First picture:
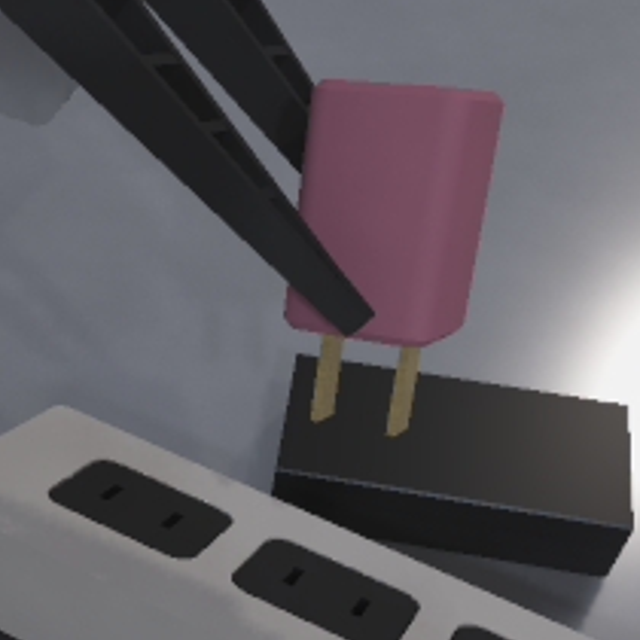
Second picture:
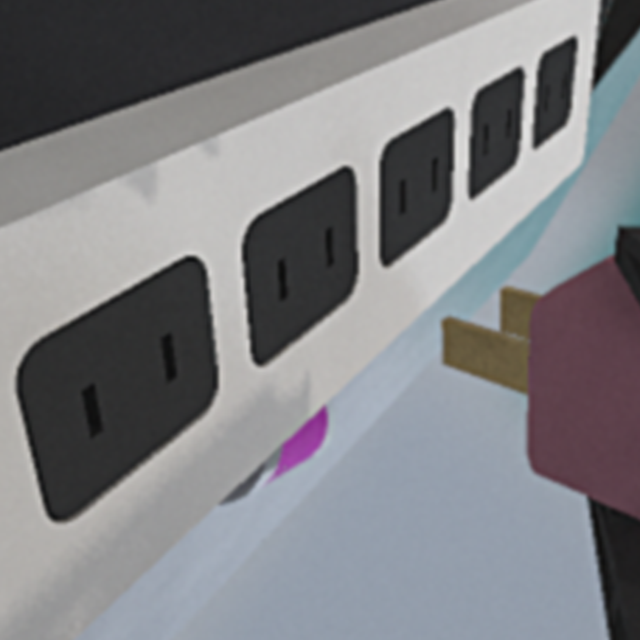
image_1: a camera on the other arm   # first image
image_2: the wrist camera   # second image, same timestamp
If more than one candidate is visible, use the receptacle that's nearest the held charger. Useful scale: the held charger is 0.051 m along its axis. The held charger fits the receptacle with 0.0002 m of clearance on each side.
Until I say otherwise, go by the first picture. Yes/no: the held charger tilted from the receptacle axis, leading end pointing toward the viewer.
Yes
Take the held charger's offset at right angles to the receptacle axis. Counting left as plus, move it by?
-4.8 mm
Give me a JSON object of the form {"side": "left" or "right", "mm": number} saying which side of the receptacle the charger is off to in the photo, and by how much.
{"side": "left", "mm": 4.8}
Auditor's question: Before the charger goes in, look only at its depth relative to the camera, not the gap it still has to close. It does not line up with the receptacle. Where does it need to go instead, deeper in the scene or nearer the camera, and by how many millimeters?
Nearer the camera, 1.3 mm
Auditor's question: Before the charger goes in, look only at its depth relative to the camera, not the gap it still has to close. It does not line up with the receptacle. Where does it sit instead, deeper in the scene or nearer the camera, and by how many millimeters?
Deeper in the scene, 1.3 mm
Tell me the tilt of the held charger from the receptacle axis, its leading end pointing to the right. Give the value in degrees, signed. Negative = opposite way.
11.4
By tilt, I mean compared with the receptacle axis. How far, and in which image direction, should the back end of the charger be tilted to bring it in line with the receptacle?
11.4° to the right
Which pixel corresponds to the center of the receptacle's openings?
(326, 591)
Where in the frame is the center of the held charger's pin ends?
(358, 425)
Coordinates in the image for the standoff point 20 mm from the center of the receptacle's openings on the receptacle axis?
(365, 491)
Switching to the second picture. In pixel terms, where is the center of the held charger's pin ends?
(473, 323)
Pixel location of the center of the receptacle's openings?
(306, 263)
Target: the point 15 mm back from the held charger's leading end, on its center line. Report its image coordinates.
(573, 354)
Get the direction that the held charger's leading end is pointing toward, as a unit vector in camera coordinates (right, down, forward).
[-0.74, -0.22, 0.63]
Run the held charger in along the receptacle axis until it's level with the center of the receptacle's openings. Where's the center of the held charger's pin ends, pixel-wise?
(287, 273)
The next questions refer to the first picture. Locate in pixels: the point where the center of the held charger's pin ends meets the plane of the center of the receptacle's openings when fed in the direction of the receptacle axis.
(301, 578)
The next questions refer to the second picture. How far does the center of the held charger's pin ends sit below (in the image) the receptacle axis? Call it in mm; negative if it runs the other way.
2.2
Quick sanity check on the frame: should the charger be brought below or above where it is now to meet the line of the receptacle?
Above
